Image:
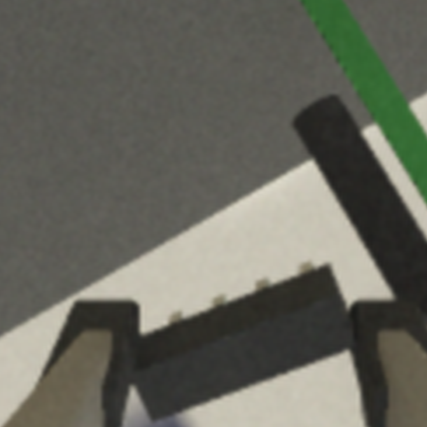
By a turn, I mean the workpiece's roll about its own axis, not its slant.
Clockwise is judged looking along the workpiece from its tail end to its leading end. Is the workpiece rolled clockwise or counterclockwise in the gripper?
counterclockwise
